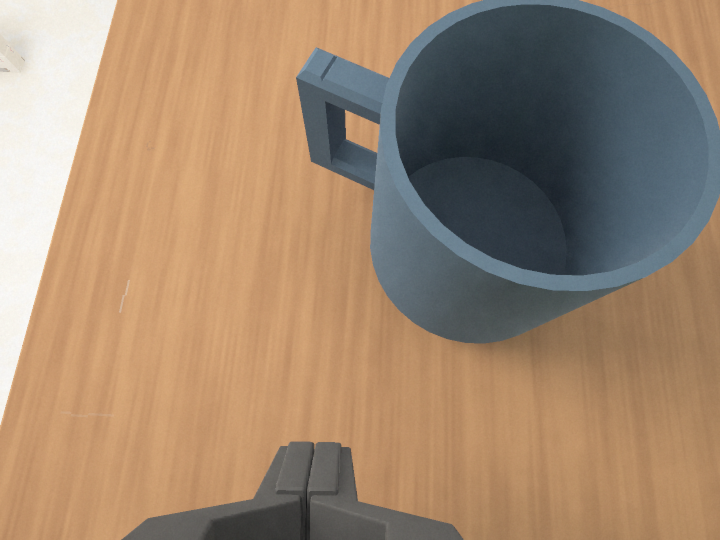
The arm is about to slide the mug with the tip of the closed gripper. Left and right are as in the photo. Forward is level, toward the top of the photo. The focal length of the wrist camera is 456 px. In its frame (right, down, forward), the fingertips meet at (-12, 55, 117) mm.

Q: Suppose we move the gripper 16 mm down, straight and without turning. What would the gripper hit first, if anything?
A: Nothing

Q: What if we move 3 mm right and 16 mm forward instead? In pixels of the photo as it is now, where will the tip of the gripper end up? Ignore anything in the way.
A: (327, 417)

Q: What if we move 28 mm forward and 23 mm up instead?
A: (309, 360)

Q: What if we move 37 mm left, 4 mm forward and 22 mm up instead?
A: (132, 477)

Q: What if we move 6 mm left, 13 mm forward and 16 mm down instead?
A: (300, 428)
